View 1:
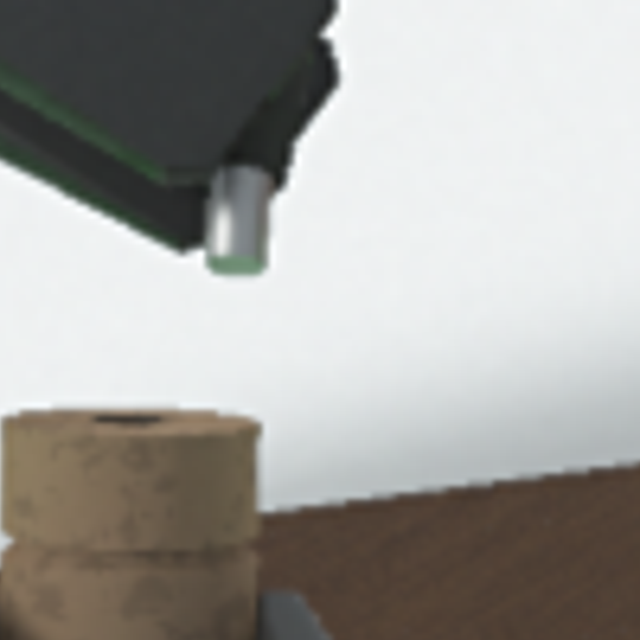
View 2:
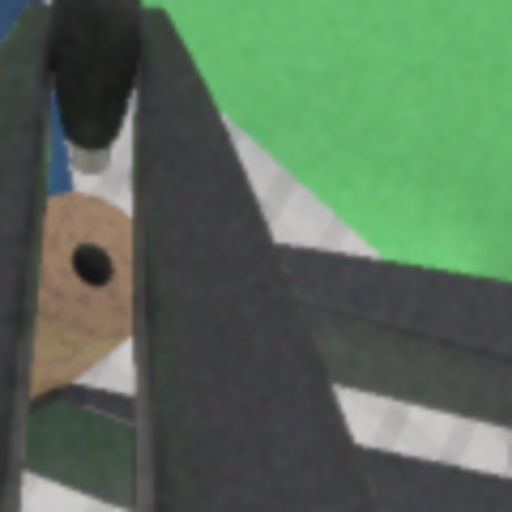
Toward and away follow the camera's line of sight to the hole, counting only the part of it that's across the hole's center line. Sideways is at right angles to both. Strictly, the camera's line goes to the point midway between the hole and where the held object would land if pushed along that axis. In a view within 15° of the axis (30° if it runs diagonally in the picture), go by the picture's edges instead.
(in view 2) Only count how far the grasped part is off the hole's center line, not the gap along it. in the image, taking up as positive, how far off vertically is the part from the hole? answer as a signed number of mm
+7.9 mm
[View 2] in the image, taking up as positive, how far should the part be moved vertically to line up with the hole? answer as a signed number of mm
-7.9 mm
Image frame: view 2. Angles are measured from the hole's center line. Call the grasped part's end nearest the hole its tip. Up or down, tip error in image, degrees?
Down 21.5°
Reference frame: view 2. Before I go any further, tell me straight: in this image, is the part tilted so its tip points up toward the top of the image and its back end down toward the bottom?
No
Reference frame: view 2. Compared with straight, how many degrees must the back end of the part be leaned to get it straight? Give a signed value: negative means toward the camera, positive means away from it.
+16.5°
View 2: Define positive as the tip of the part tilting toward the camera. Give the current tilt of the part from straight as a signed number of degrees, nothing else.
-16.5
